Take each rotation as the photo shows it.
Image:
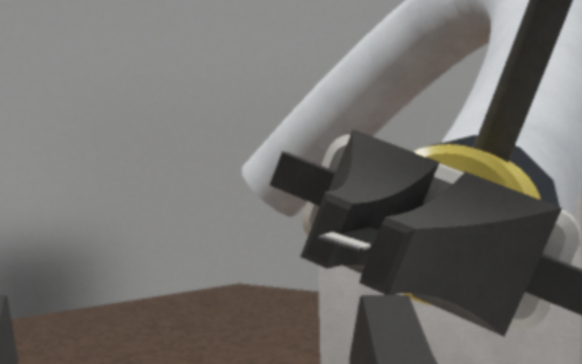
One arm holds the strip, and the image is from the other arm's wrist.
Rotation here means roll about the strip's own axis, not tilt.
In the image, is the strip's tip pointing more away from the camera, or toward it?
toward
